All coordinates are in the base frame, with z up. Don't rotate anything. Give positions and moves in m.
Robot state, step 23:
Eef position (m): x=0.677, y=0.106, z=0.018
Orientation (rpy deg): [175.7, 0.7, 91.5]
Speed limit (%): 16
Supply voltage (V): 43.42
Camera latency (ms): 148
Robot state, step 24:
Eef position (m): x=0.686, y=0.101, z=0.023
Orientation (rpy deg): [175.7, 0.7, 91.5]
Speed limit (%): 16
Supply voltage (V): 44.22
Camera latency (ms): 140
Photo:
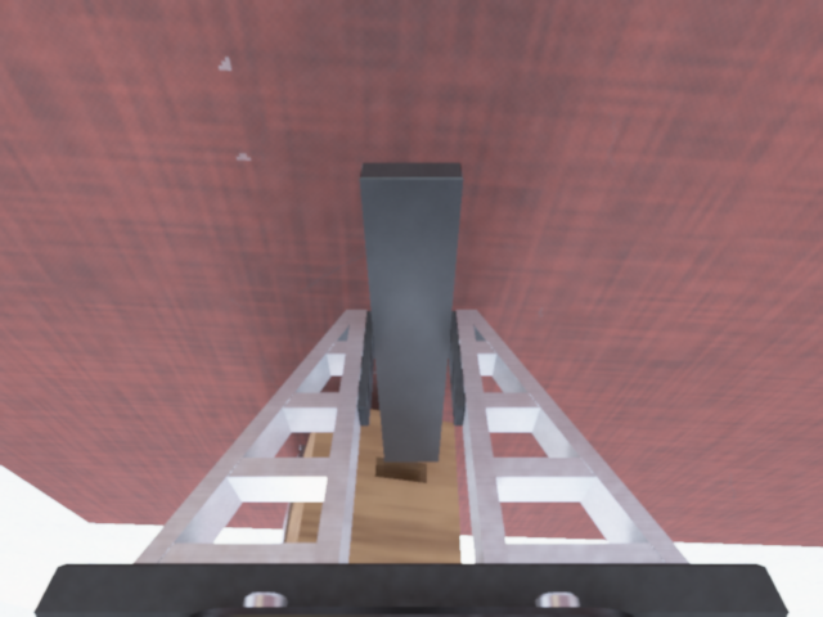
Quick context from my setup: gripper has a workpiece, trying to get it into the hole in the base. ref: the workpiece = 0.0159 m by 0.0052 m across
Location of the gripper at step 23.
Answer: x=0.677, y=0.106, z=0.018
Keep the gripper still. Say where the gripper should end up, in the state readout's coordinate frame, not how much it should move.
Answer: x=0.686, y=0.101, z=0.023
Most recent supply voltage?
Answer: 44.22 V
